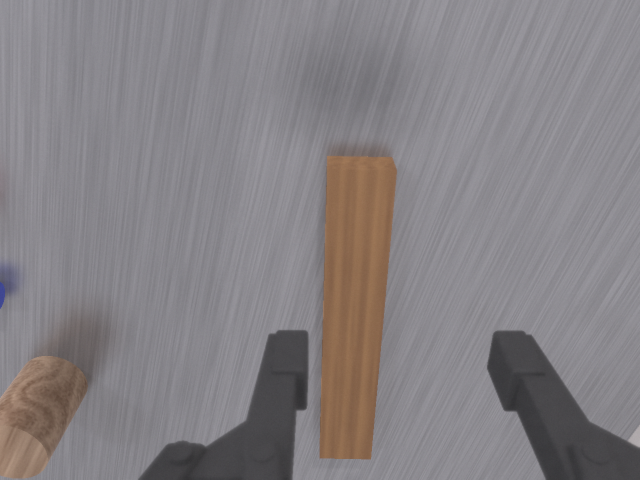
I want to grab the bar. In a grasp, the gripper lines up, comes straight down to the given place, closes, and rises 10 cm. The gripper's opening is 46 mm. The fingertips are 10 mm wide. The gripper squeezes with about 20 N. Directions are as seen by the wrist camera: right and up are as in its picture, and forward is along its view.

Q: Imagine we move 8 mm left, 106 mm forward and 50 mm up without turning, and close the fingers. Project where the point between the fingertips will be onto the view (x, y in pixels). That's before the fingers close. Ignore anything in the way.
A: [347, 190]

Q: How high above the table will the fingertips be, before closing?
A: 2 mm

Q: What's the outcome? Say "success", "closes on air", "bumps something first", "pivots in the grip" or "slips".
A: success
